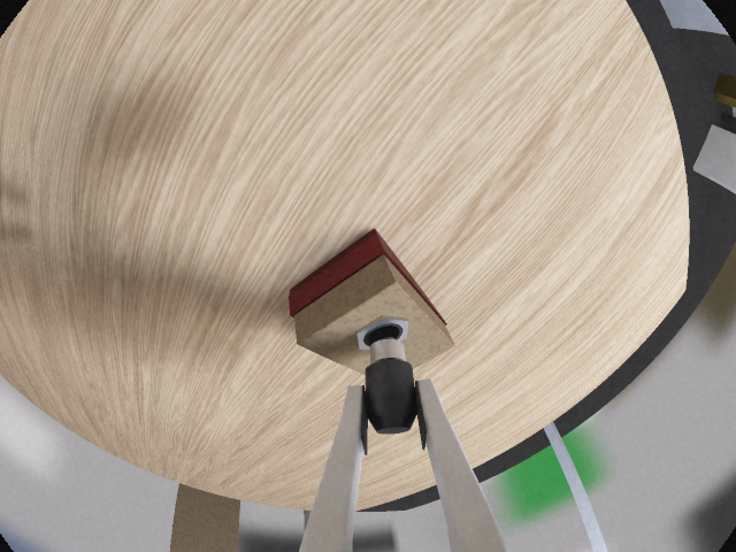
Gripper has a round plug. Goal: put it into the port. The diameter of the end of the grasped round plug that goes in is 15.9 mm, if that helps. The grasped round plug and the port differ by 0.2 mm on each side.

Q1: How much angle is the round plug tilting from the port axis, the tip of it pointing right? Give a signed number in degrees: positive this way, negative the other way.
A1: 12
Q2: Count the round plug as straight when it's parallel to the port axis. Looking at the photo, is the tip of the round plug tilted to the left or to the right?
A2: To the right.
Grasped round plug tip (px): (386, 343)
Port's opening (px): (383, 335)
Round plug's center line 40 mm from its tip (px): (393, 426)
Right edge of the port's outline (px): (399, 330)
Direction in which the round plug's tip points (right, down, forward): [-0.03, -0.74, 0.67]
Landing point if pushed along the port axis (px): (383, 335)
